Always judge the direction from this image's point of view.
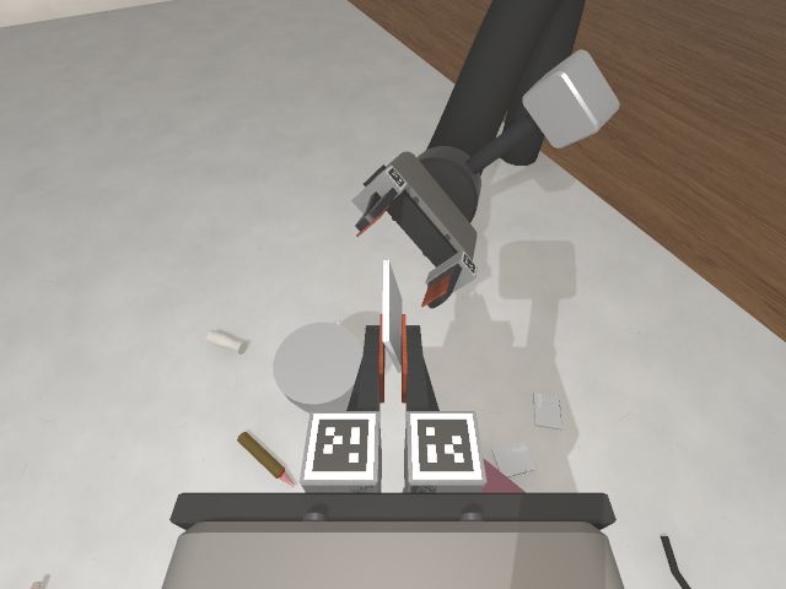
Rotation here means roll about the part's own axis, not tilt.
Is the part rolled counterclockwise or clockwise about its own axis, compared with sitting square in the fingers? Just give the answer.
counterclockwise
